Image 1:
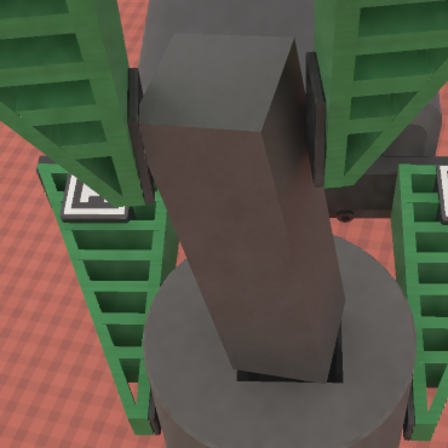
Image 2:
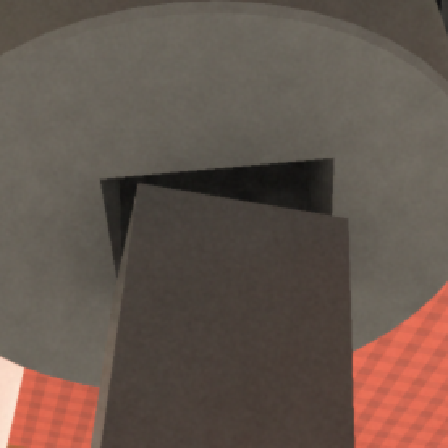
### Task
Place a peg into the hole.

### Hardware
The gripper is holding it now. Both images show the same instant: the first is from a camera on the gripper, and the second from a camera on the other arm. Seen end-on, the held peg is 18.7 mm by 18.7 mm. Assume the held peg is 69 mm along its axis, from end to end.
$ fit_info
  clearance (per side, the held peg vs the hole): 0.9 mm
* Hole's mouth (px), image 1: (290, 335)
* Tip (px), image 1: (290, 334)
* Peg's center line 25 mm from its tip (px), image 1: (268, 261)
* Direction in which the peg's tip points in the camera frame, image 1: [0.18, 0.66, 0.73]
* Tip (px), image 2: (223, 262)
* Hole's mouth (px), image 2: (221, 241)
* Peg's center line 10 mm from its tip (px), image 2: (217, 357)
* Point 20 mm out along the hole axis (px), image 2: (243, 437)
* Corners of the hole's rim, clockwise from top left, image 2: (99, 178), (334, 157), (328, 296), (123, 315)
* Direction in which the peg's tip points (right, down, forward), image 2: [0.06, -0.70, 0.71]
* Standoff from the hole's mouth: 1.9 mm
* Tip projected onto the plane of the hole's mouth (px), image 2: (222, 246)
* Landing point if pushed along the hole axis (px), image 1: (290, 339)
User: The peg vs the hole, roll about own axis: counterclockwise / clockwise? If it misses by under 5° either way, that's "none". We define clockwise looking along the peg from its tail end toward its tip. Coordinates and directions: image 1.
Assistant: Clockwise
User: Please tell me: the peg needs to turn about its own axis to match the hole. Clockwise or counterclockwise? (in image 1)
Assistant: Counterclockwise
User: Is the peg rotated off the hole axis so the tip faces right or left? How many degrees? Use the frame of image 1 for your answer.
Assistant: 8° right
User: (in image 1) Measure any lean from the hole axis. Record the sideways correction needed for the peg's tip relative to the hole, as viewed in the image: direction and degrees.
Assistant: Left, 8°
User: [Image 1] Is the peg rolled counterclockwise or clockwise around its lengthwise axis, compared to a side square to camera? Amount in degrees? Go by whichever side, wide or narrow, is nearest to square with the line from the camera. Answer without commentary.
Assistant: 28° clockwise
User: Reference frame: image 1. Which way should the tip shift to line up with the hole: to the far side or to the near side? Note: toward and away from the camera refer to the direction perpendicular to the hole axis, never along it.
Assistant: Far side
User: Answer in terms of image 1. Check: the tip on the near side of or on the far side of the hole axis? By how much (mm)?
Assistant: 0.8 mm to the near side
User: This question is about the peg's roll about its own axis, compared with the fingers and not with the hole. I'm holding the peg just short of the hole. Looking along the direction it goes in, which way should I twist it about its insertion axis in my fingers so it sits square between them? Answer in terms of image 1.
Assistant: Counterclockwise
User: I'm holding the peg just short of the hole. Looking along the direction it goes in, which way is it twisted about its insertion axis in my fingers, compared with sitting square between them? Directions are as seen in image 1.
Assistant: Clockwise
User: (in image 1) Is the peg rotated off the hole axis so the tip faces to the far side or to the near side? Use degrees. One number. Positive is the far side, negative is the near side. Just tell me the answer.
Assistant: 1
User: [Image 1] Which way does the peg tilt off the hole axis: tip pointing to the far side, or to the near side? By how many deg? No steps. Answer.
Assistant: 1° to the far side
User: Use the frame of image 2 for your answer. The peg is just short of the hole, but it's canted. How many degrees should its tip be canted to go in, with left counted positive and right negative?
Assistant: +8°
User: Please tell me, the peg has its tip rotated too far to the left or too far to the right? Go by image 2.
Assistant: Too far to the right.
